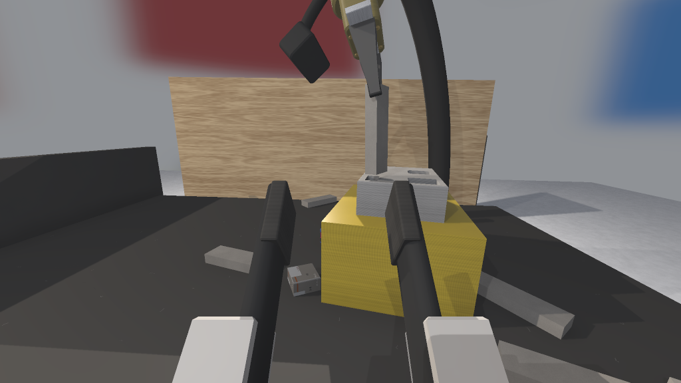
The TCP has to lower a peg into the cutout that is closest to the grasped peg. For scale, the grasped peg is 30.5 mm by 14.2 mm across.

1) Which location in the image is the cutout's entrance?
(372, 177)
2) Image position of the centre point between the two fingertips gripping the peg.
(377, 102)
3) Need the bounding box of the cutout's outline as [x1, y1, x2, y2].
[364, 175, 379, 180]
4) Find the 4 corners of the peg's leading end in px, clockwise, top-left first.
(365, 174), (376, 170), (387, 171), (376, 174)
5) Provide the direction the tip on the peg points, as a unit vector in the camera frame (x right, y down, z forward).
[0.02, 0.97, 0.22]
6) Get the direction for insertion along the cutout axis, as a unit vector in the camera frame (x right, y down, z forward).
[-0.02, 0.97, 0.24]
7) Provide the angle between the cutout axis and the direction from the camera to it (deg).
79°
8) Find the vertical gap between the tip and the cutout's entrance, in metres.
0.006 m
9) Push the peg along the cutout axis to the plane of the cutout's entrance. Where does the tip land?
(376, 178)
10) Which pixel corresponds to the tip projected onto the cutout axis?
(372, 172)
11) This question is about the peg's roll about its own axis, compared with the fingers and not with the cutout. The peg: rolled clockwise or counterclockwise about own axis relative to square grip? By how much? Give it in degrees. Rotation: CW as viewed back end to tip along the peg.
Clockwise, 20°
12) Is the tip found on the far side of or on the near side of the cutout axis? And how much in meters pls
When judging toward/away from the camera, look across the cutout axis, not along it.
Can't tell exactly from this view: probably between 0.011 m to the near side and 0.016 m to the far side. I'd look again from closer, or from another side.
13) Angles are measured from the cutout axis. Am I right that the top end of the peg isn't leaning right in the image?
Yes
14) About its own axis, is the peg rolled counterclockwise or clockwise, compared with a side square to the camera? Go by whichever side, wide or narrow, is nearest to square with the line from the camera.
Clockwise
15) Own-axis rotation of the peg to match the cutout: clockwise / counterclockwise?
Counterclockwise
